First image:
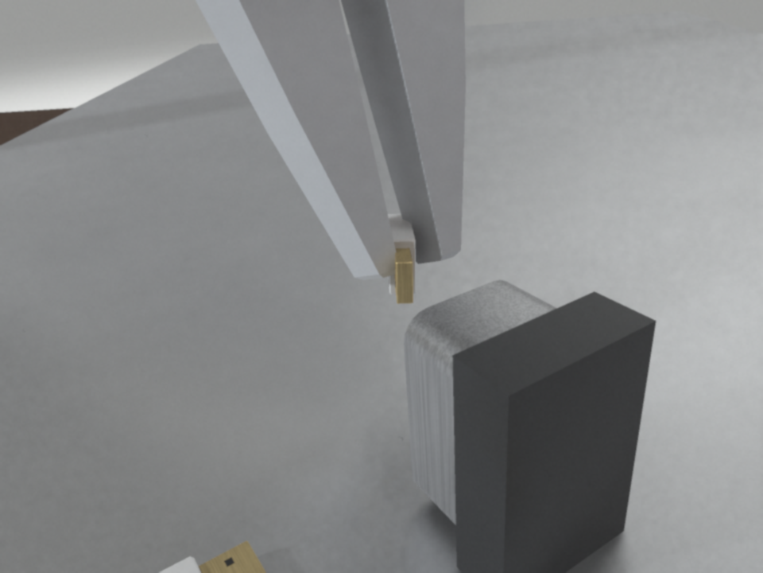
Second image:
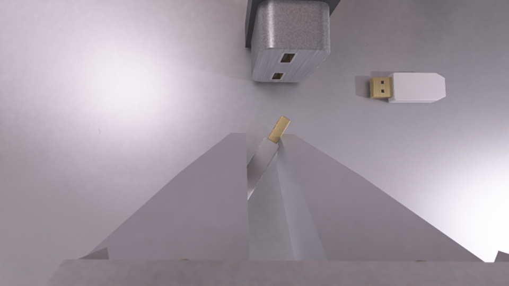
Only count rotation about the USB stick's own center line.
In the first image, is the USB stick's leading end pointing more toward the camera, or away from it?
toward
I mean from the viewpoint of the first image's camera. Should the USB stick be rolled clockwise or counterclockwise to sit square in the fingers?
counterclockwise
